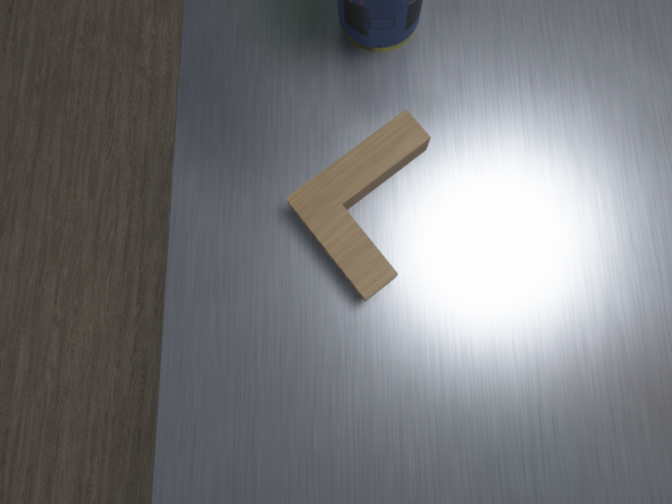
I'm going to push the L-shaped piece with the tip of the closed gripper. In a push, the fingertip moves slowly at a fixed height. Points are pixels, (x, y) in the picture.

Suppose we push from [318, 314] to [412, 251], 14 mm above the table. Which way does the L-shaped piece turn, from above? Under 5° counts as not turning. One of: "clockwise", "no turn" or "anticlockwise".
anticlockwise
